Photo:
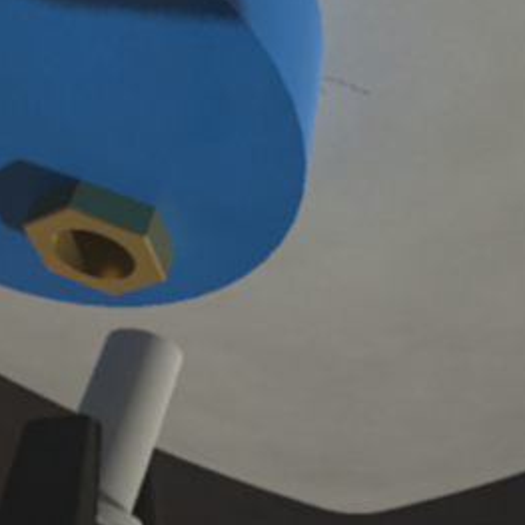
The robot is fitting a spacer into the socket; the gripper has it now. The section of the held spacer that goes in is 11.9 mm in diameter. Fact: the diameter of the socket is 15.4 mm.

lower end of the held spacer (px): (144, 348)
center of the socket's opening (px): (93, 255)
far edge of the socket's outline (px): (87, 275)
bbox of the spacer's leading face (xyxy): [106, 328, 182, 367]
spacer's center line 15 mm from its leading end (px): (113, 432)
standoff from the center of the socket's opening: 18 mm
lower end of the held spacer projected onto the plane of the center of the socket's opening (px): (174, 255)
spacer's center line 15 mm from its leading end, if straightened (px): (115, 433)
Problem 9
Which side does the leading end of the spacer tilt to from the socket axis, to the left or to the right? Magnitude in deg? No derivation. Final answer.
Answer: 1 degree right
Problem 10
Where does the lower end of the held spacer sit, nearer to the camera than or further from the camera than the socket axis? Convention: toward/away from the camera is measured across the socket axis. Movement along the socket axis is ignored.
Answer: nearer
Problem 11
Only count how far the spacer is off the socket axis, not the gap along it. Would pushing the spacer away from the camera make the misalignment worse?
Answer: No
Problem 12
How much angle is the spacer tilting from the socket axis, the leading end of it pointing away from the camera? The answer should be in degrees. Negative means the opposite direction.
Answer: 2
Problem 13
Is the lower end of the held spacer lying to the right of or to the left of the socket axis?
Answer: right
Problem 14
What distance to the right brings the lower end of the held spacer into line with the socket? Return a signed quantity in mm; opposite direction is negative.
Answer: -13
